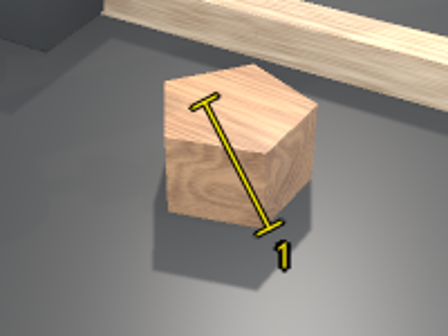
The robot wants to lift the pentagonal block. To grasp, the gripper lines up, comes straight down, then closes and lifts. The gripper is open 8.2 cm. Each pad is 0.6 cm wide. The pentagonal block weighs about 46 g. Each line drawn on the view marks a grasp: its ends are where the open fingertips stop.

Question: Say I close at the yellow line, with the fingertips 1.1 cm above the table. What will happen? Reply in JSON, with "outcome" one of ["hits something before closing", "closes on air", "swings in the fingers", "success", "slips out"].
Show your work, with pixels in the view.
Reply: Open fingertips: [204, 102] and [269, 228]
Way in: clear.
The fingers overlap it by 2.3 cm from their tips.
Width at the pads: 5.5 cm
Once gripped, the pads press on it head-on.
Weight: about 46 g
Center of mass: [232, 144], 0.3 cm horizontally from the middle of where it's gripped
The pads can hold that.
Answer: {"outcome": "success"}
